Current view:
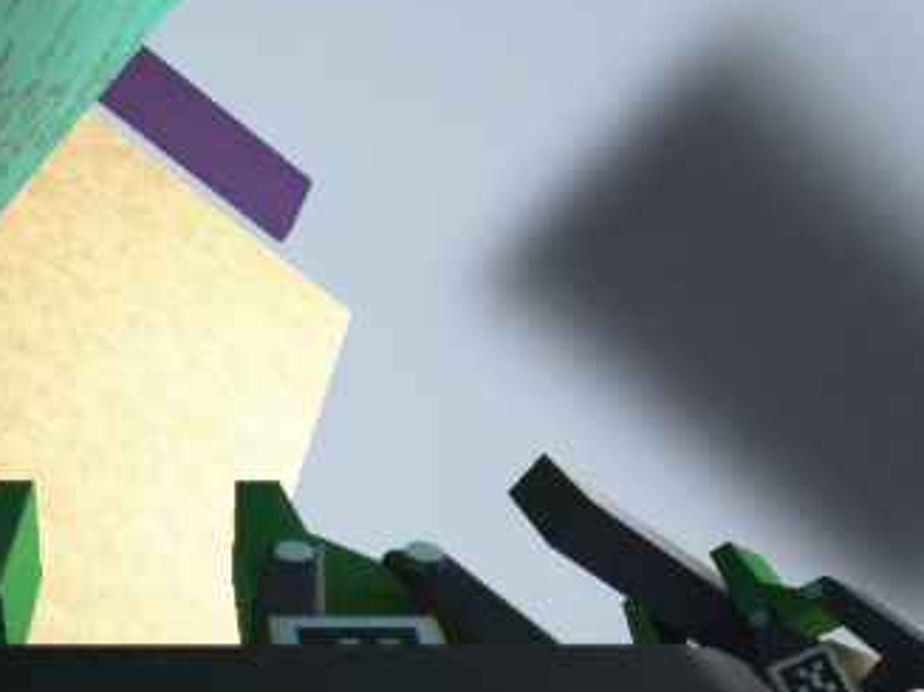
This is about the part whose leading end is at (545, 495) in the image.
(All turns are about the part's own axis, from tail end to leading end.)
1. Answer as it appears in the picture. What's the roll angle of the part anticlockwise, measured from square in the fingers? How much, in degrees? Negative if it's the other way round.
20.3
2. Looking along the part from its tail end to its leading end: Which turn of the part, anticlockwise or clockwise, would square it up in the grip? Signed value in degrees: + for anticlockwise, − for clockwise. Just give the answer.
20.3
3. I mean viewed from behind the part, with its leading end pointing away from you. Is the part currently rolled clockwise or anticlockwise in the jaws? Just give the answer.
clockwise
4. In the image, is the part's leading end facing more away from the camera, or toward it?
toward
